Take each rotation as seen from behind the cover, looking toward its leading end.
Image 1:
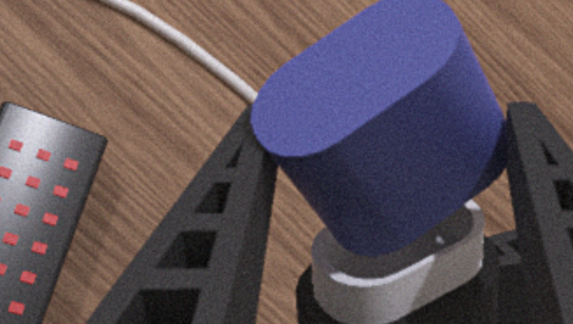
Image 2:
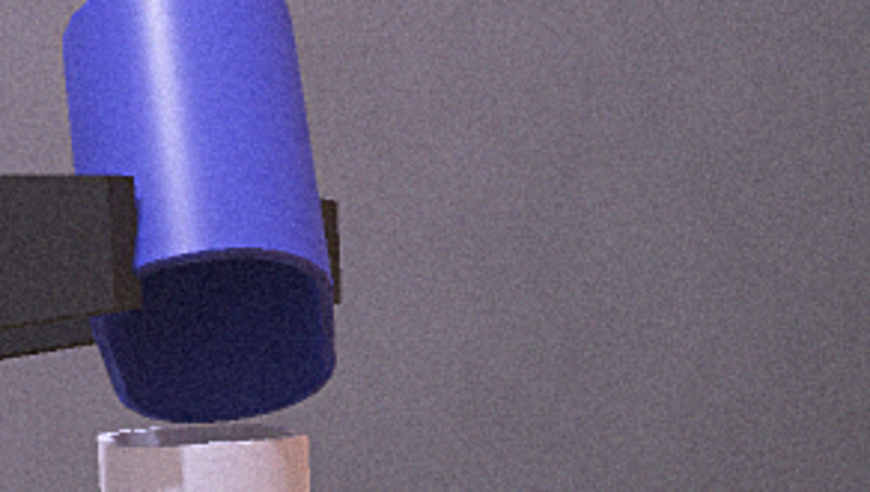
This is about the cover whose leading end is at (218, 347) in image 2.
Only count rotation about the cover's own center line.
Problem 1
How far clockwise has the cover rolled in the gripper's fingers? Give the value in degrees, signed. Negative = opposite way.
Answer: -28
